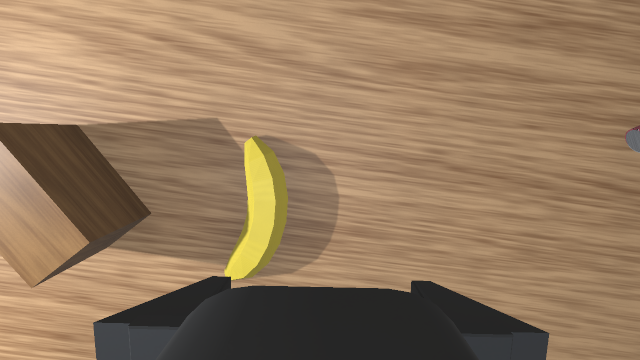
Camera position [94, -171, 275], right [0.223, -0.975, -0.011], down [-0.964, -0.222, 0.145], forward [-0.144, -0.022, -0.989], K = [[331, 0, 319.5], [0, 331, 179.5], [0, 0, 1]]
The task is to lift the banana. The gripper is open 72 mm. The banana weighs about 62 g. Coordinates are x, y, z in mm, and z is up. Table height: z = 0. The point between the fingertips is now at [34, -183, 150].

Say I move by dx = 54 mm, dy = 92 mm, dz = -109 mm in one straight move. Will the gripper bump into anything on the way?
No

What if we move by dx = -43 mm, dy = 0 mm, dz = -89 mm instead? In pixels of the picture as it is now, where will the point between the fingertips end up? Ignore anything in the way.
[307, 283]
